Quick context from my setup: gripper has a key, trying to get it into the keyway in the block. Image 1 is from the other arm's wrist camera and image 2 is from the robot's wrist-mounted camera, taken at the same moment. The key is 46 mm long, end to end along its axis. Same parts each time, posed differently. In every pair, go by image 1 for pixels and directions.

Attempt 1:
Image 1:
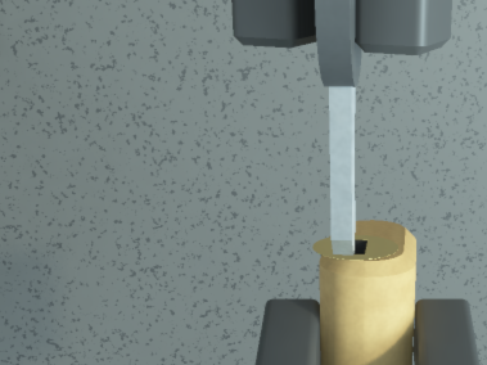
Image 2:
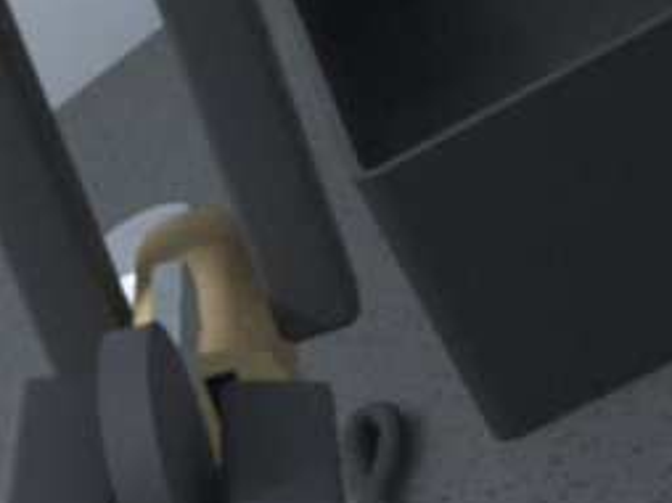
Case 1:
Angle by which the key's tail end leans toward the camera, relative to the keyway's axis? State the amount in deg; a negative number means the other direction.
5

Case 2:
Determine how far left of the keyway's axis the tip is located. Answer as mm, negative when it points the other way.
1.6

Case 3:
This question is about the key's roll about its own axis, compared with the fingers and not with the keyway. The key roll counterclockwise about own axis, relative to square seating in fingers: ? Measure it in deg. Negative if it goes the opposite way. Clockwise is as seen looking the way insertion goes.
18
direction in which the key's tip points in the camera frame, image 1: [0.00, 0.89, 0.45]
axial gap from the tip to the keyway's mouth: 4.6 mm

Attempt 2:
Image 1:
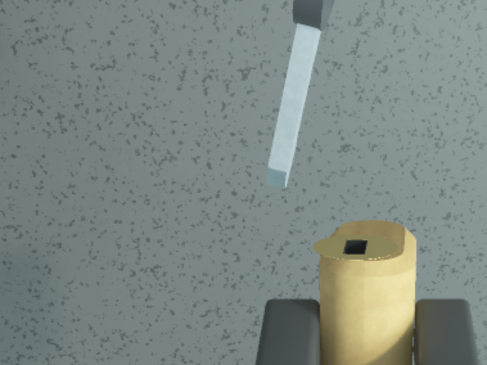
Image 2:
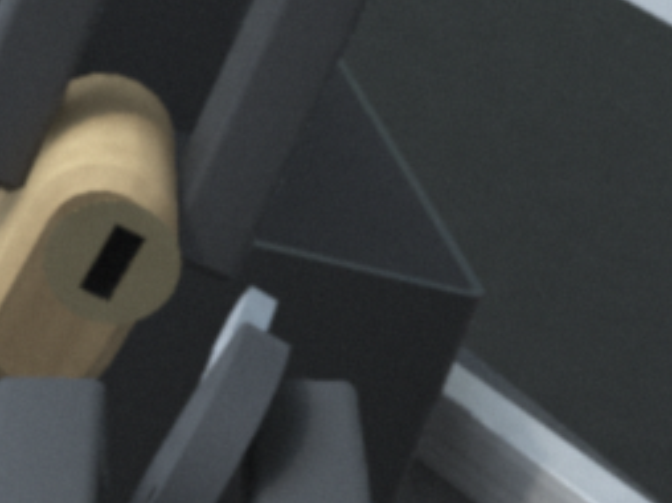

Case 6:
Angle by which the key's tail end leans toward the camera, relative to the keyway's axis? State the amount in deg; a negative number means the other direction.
2

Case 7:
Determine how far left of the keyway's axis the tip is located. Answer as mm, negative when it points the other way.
11.6

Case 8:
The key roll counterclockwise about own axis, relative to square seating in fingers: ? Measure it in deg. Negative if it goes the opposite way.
-28
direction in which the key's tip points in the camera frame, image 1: [-0.24, 0.89, 0.38]
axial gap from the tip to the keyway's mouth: 10.8 mm

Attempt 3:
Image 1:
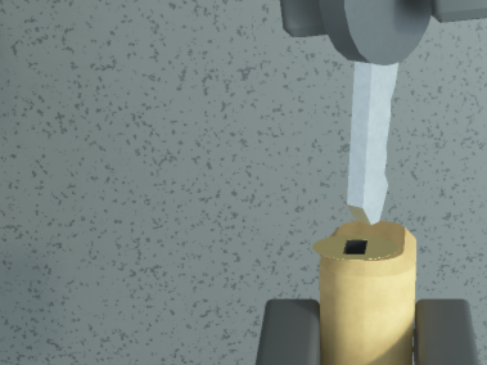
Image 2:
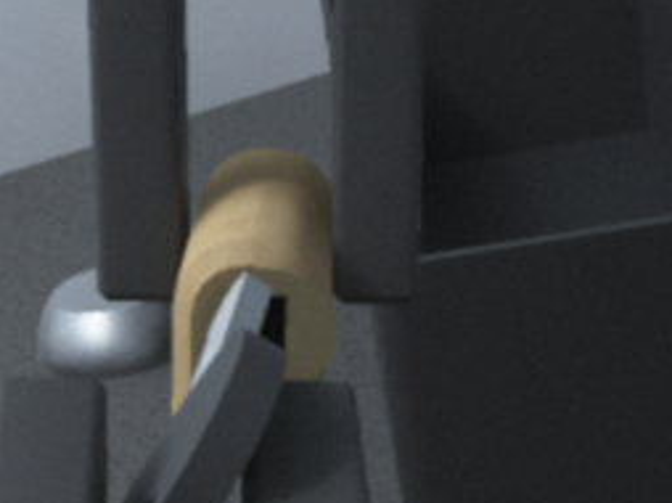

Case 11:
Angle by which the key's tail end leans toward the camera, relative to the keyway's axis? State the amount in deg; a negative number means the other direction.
2

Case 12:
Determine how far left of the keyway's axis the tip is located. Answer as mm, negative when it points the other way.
-1.7

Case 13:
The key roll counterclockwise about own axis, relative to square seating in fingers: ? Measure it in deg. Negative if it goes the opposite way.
-29
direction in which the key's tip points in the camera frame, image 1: [-0.06, 0.91, 0.40]
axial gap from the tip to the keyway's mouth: 5.8 mm

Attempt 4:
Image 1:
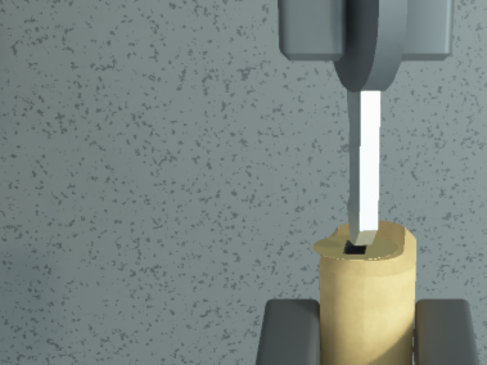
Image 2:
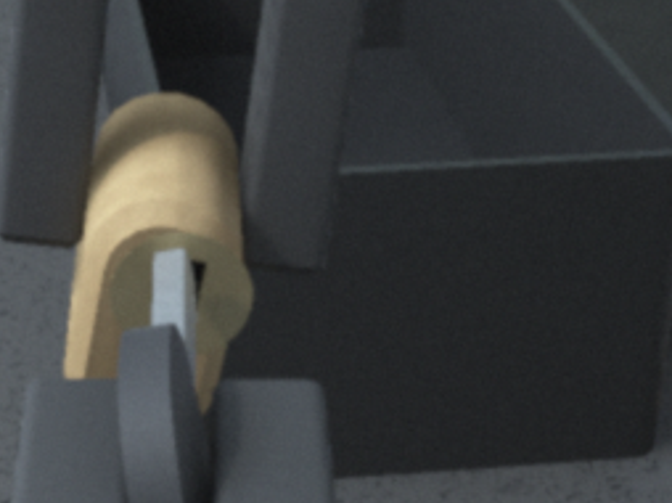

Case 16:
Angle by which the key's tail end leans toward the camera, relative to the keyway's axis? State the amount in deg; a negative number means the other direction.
0

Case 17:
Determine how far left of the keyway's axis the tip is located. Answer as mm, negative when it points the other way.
-0.8

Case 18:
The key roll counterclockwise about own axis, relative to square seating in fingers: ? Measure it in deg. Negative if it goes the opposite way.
11
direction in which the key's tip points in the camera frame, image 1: [-0.01, 0.93, 0.38]
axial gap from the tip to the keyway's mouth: 1.7 mm
